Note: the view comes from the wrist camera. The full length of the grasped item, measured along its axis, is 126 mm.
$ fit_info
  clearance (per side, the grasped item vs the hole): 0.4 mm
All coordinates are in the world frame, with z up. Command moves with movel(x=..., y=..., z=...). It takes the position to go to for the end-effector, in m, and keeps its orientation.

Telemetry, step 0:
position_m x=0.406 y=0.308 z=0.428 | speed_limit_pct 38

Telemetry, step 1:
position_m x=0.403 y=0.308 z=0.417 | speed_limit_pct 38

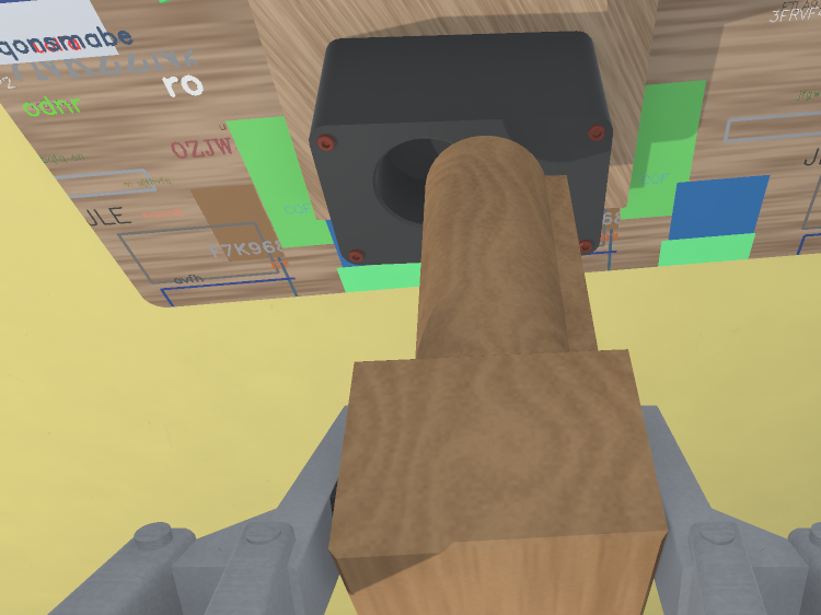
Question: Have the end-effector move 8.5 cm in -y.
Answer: movel(x=0.403, y=0.223, z=0.417)
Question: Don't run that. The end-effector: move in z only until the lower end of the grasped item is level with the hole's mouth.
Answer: movel(x=0.403, y=0.308, z=0.386)
